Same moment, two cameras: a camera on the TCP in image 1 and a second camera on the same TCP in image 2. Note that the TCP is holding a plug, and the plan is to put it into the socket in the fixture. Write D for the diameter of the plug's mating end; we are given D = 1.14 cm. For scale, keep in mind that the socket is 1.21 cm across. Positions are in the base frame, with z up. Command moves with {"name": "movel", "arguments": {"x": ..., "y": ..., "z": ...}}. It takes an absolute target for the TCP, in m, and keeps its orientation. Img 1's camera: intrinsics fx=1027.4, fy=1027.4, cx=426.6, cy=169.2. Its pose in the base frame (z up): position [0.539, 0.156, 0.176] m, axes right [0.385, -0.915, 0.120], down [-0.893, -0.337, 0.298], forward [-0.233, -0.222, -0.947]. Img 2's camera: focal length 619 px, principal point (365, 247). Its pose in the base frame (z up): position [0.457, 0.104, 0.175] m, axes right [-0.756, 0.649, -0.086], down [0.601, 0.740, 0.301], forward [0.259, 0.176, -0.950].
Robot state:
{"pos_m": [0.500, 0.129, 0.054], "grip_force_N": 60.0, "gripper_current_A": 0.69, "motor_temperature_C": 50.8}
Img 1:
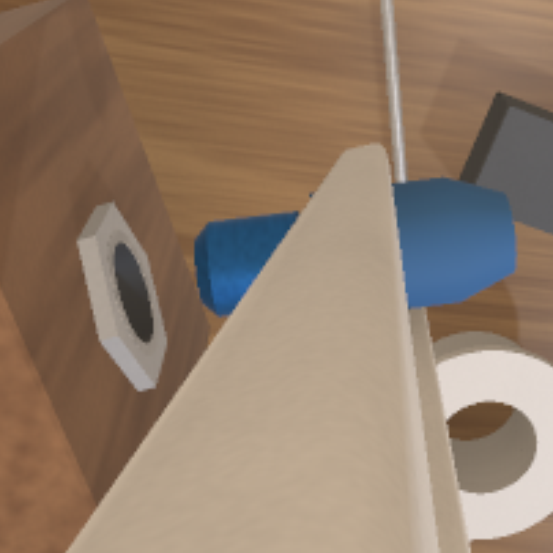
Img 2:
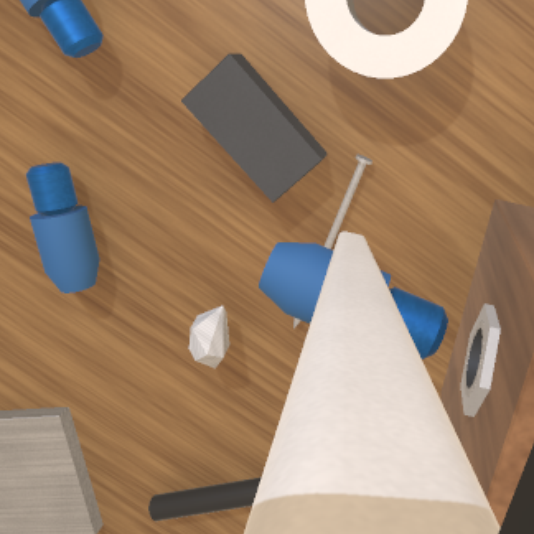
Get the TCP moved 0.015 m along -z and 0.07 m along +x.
{"name": "movel", "arguments": {"x": 0.570, "y": 0.129, "z": 0.039}}

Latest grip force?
60.0 N
